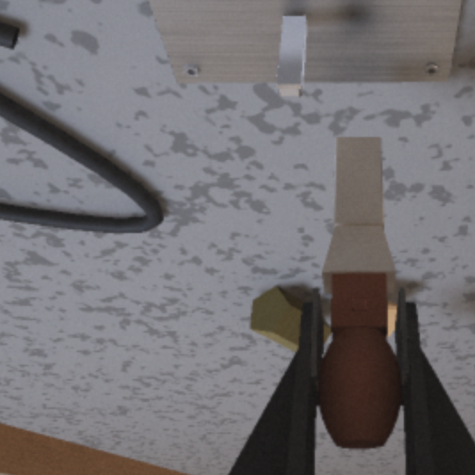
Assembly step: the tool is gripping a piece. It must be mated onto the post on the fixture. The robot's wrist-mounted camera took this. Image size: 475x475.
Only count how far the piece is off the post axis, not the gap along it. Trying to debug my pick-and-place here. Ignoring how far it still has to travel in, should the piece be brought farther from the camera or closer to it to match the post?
Closer
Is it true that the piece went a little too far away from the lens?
Yes
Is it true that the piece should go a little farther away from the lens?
No
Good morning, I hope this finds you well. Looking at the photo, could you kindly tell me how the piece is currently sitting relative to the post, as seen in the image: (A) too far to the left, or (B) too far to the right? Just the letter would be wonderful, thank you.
B
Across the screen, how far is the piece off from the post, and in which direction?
16.6 mm to the right
